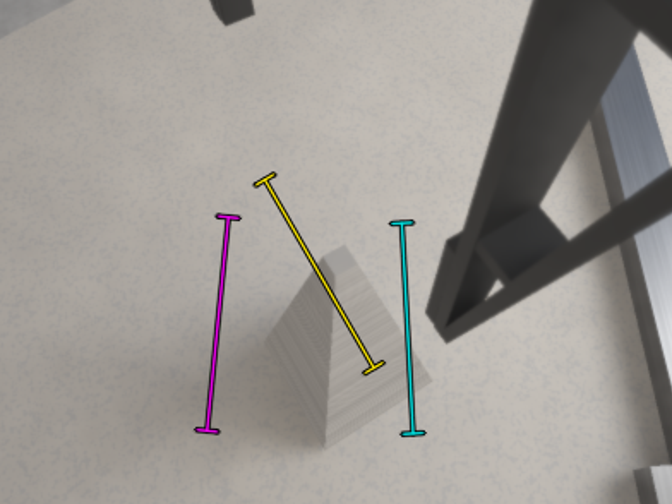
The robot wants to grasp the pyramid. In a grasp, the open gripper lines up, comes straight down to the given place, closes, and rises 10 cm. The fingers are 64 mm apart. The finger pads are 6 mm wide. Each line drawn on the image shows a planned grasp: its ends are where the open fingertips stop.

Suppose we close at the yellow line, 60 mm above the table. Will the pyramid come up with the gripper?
Yes.
